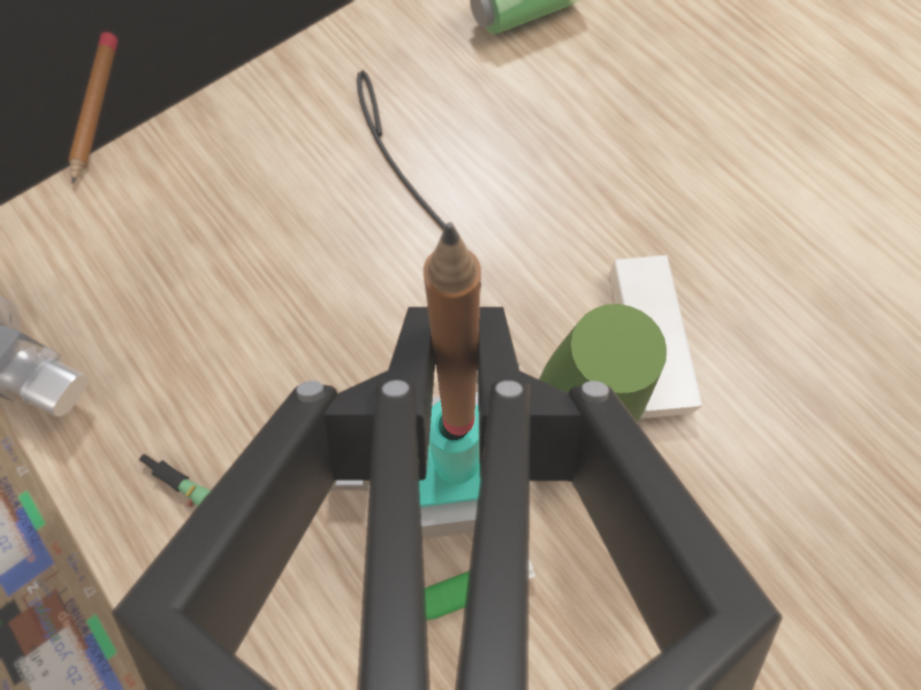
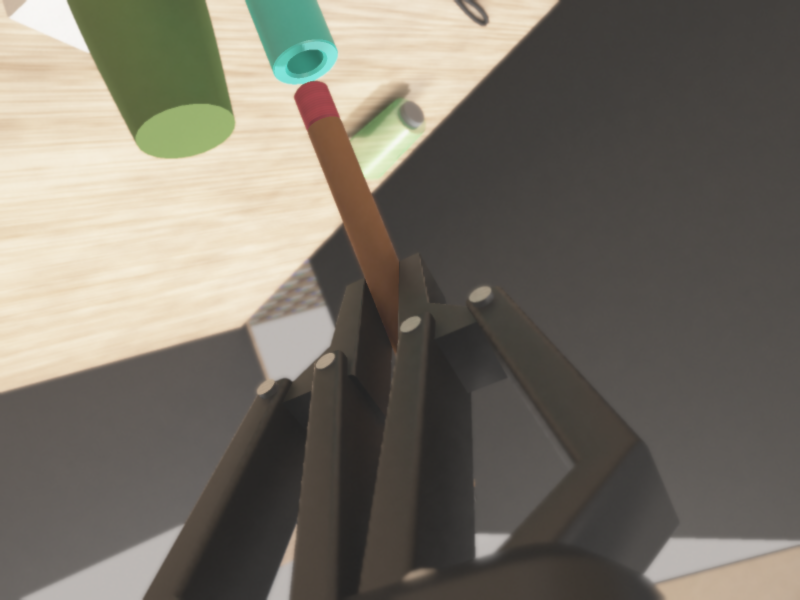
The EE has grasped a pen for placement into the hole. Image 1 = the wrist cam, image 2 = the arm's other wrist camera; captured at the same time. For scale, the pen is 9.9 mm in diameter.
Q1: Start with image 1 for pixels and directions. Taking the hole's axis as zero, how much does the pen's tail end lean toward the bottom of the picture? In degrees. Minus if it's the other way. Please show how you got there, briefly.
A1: Leading end at (458, 420)
50 mm back along its center line: (456, 369)
If it were straight, that would be at (456, 369)
The difference has a component of 0.0 px toward the bottom of the picture
At about 3.91 px/mm, that's 0.0 / 3.91 = 0.0 mm
Its tail end leans asin(0.0 / 50) = 0° that way
Answer: 0
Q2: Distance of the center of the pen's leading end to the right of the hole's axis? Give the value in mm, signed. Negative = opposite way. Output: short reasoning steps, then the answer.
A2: Leading end at (458, 420), hole at (454, 424)
Gap along the axis ≈ 7.3 mm
Pushed straight in, it lands at (459, 426)
Its miss has a component of 5.2 px to the right
Scale that way ≈ 3.08 px/mm
Offset = 5.2 / 3.08 = 1.7 mm
Answer: 1.7
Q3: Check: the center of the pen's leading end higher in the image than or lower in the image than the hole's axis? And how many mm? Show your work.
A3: Leading end at (458, 420), hole at (454, 424)
Gap along the axis ≈ 7.3 mm
Pushed straight in, it lands at (459, 426)
Its miss has a component of 1.8 px toward the bottom of the picture
Scale that way ≈ 3.01 px/mm
Offset = 1.8 / 3.01 = 0.6 mm
Answer: lower, 0.6 mm
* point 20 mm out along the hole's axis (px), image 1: (452, 407)
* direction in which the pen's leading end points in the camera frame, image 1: [0.01, 0.36, 0.93]
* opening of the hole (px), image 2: (306, 64)
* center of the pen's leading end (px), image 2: (309, 89)
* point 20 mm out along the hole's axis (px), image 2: (332, 128)
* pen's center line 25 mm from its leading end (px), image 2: (342, 171)
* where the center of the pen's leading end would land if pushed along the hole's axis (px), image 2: (300, 66)
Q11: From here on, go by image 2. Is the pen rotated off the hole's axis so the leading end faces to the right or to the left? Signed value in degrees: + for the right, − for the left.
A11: 0
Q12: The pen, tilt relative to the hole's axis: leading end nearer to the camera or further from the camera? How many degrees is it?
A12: 0°
